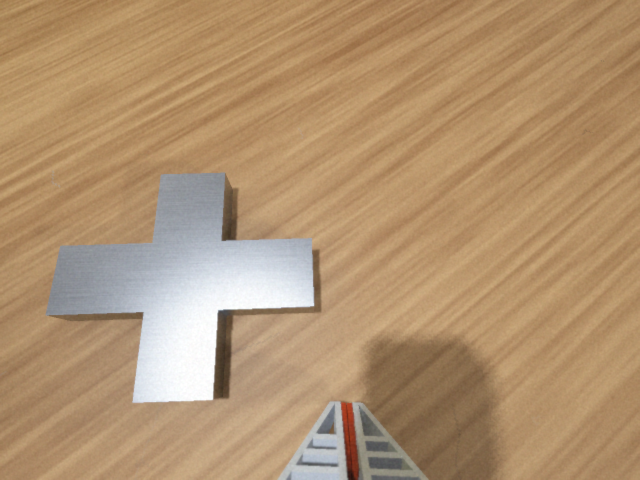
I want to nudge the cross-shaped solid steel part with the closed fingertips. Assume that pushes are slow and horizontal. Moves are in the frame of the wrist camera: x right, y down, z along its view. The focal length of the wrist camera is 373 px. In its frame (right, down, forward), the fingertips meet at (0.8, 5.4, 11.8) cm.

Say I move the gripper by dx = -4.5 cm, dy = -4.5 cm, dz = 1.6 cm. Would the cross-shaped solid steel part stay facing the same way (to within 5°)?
No.
